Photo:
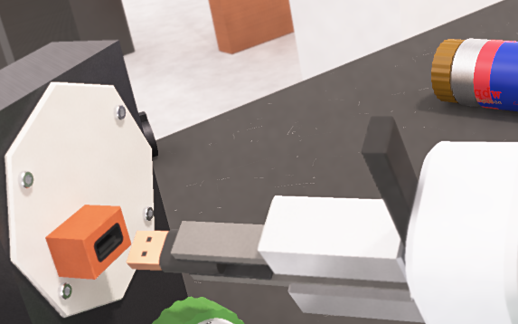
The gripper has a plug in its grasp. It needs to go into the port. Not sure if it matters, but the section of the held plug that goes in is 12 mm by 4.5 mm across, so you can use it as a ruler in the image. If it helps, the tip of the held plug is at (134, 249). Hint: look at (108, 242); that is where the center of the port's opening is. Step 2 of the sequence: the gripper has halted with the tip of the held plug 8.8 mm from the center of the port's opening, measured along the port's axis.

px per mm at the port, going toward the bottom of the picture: 3.1
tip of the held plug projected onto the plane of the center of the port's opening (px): (111, 248)
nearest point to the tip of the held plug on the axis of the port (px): (132, 243)
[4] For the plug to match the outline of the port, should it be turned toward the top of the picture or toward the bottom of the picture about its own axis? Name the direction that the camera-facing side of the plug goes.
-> up
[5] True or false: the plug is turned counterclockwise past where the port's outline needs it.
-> True
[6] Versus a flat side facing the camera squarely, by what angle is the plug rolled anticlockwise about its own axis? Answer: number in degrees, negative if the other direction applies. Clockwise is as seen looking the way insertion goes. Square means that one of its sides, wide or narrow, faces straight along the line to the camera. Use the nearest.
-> -29
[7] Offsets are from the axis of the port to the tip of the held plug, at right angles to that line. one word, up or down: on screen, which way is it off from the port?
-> down
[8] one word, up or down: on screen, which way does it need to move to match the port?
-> up
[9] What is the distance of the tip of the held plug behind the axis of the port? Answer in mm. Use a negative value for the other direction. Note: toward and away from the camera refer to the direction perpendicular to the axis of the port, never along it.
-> 1
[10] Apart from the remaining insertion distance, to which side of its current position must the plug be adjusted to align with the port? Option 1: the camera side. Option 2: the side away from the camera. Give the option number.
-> 1
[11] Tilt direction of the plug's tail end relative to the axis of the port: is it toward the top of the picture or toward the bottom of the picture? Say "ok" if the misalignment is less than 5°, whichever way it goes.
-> ok
